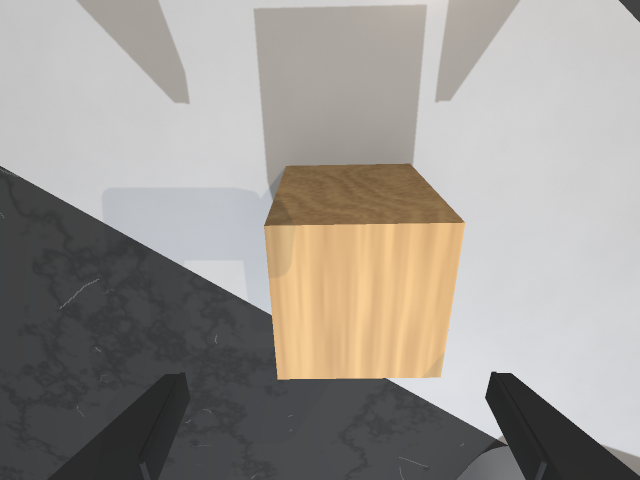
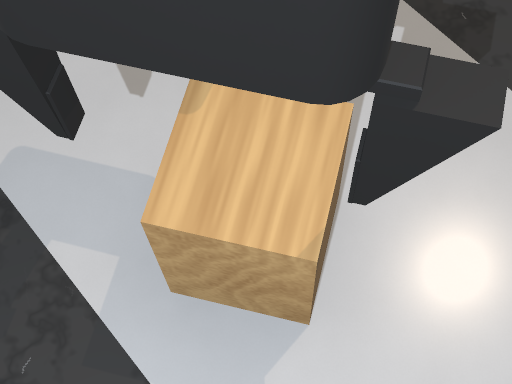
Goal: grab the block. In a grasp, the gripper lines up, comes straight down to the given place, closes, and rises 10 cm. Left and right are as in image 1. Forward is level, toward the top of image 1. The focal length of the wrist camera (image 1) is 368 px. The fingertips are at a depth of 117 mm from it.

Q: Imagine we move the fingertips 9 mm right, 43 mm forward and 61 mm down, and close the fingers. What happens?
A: It's held firmly, and lifts cleanly.

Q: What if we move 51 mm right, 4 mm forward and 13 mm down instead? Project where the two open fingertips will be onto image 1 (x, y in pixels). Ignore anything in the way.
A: (346, 347) and (624, 346)
